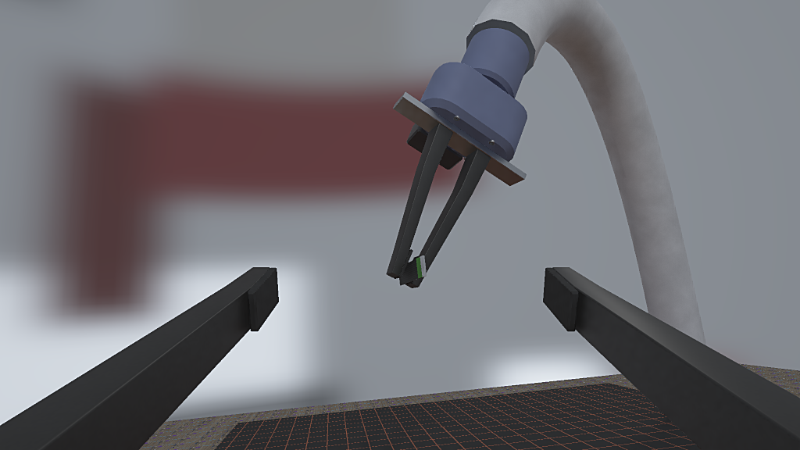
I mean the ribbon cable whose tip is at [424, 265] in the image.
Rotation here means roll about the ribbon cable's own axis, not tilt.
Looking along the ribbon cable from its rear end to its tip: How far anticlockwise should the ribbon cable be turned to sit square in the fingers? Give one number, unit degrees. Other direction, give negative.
29
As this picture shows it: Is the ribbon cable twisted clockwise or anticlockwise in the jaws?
Anticlockwise
